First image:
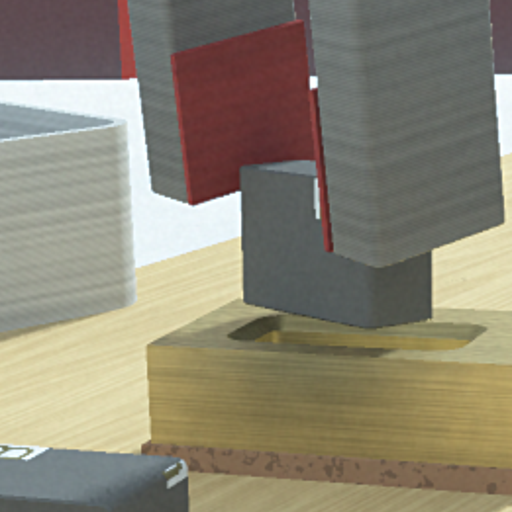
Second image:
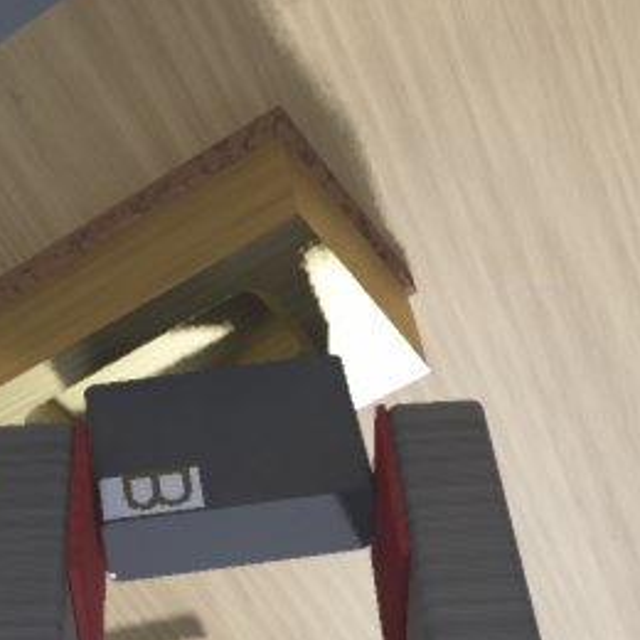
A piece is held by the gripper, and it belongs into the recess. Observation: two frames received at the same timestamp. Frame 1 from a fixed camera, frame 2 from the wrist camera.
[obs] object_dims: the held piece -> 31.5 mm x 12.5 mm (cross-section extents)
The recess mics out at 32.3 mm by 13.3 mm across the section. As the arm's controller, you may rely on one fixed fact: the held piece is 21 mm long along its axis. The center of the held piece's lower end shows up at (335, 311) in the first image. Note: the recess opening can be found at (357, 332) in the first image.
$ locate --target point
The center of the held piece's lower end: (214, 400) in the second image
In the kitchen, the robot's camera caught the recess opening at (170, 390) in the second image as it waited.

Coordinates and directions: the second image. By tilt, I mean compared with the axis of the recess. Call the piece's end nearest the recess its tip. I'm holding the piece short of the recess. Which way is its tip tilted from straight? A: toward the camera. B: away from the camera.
A
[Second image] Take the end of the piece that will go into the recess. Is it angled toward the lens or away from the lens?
Toward the lens
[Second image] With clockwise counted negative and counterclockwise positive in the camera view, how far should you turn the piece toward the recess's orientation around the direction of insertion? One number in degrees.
+31°
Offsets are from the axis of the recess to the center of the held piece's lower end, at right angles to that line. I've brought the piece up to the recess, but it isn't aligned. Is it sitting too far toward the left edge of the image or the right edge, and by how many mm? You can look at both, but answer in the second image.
The right edge, 5 mm
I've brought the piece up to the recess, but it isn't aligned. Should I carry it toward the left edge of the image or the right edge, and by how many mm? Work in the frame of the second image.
The left edge, 5 mm
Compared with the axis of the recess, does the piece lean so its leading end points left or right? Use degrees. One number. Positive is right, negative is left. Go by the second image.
-1
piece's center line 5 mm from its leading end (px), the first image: (335, 277)
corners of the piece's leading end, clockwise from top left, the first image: (239, 303), (305, 294), (437, 319), (368, 330)
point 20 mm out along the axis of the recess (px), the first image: (352, 196)
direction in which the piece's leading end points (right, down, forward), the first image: [0.01, 0.99, 0.14]
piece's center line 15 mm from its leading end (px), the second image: (232, 496)
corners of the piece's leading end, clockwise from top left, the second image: (82, 383), (342, 349), (339, 416), (92, 449)
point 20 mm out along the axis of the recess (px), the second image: (186, 515)
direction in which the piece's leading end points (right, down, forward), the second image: [-0.12, -0.79, 0.61]
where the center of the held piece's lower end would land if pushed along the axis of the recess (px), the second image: (212, 387)
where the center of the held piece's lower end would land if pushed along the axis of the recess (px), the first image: (336, 326)
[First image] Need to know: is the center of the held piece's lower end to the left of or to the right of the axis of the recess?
left
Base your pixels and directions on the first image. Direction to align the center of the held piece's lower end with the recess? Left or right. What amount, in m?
0.003 m right
